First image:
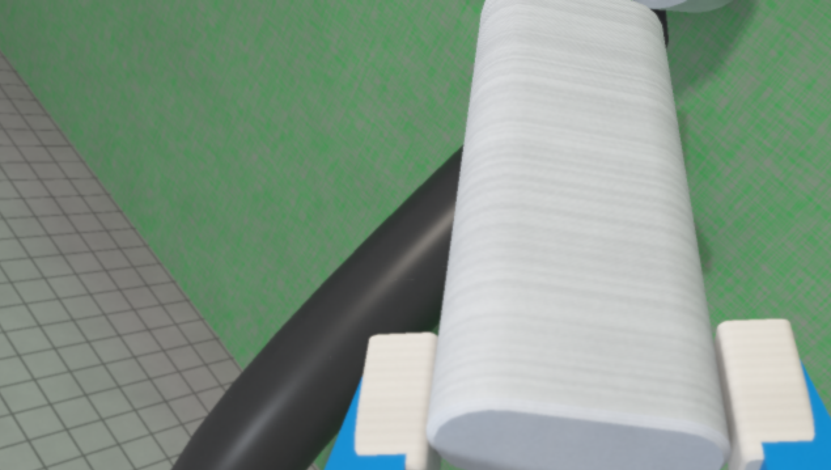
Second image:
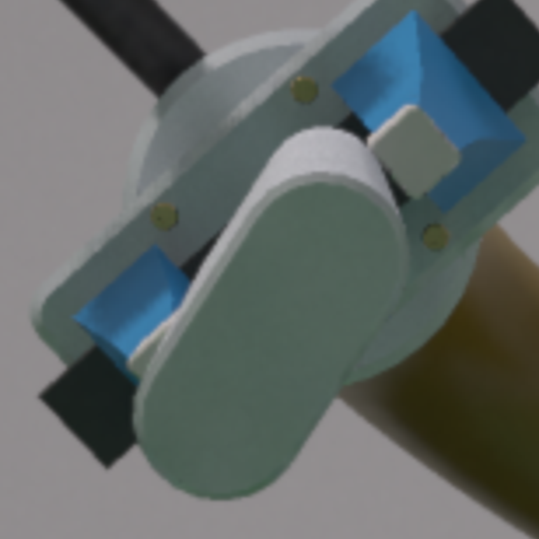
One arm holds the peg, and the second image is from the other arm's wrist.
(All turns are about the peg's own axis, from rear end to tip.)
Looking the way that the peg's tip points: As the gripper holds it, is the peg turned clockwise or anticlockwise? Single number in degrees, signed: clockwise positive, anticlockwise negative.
+15
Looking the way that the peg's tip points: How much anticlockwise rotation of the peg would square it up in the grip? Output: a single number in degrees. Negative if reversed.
+15
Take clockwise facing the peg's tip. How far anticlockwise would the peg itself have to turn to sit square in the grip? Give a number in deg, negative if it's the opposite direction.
-15
